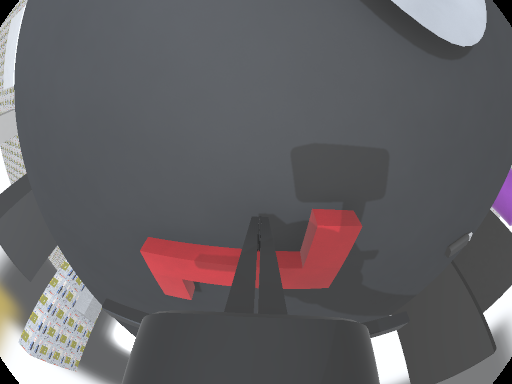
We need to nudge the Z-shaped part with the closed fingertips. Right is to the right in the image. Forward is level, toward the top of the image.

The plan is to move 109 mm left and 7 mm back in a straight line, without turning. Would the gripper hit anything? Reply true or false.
false
